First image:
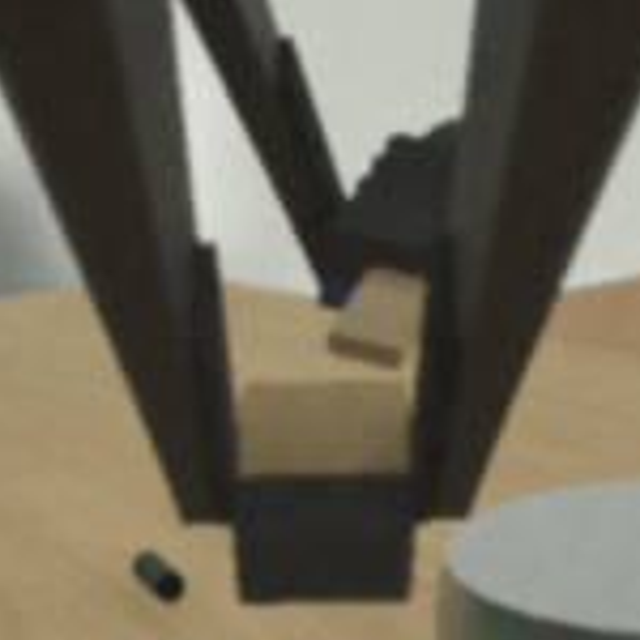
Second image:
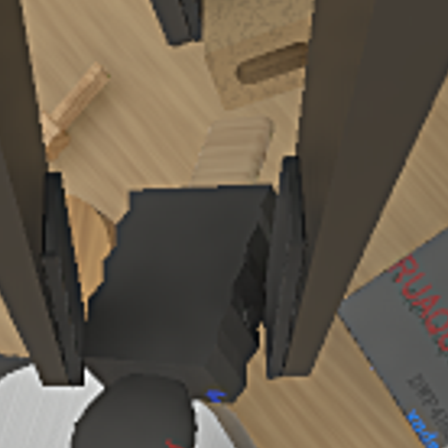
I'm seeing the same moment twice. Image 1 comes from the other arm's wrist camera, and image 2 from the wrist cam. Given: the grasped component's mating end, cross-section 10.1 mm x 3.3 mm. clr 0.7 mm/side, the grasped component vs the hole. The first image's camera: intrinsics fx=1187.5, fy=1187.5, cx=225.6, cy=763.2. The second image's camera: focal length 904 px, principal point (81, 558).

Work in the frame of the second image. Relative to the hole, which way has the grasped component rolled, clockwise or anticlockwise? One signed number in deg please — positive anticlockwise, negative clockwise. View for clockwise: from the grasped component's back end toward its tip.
4
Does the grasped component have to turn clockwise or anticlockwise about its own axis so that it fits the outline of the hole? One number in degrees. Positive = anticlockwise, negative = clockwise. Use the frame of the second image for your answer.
-4
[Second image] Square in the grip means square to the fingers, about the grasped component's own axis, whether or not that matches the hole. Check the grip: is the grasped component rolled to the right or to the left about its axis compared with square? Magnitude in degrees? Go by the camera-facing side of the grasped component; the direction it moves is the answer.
left, 24°
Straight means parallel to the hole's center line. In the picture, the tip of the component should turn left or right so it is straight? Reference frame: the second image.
left
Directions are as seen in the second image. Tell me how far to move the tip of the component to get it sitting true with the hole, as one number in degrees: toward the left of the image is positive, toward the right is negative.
20°
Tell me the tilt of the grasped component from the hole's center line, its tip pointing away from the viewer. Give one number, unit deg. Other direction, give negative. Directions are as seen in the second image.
-4
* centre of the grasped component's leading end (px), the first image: (364, 351)
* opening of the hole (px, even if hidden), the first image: (323, 424)
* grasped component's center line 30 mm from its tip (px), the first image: (440, 225)
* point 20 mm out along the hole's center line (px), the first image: (323, 324)
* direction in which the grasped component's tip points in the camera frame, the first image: [-0.40, 0.74, -0.54]
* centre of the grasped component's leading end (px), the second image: (243, 125)
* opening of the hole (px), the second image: (274, 63)
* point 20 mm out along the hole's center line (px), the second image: (282, 171)
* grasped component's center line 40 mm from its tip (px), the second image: (155, 372)
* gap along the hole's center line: 11.2 mm
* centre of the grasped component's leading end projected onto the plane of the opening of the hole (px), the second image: (239, 65)
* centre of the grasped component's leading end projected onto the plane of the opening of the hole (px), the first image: (366, 410)
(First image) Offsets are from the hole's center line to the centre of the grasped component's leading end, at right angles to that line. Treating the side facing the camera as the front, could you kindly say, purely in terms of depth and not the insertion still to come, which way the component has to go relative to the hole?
Toward the back
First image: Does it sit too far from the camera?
No.
